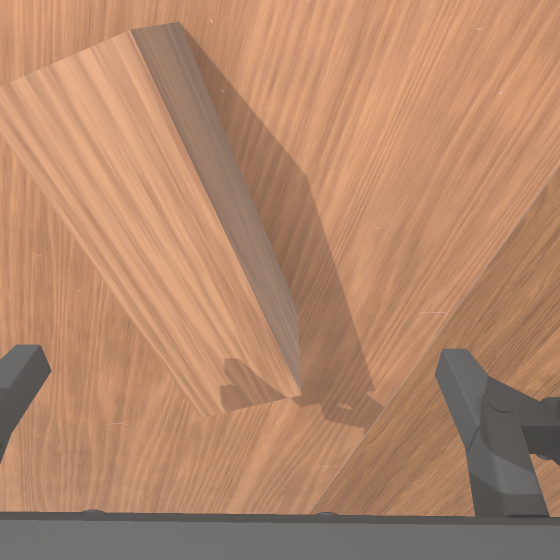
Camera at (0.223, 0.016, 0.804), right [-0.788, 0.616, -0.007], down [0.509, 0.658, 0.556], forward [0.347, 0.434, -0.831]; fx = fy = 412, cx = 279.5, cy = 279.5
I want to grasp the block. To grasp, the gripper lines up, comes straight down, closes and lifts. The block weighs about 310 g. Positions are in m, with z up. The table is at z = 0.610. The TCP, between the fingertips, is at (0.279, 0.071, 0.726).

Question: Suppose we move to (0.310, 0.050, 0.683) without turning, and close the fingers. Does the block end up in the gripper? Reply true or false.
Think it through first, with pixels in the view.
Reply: Open fingertips: (2, 277) and (292, 279)
Their height above the table: 0.073 m
Way in: clear.
Between the pads: nothing. They close 0.009 m short of it.
Answer: false

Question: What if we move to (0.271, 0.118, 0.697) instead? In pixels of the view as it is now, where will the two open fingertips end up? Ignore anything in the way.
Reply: (208, 365) and (491, 368)

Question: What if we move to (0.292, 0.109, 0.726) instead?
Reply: (127, 446) and (455, 449)

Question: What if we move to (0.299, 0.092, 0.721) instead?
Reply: (72, 413) and (403, 417)

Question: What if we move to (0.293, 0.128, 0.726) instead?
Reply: (166, 474) and (474, 477)
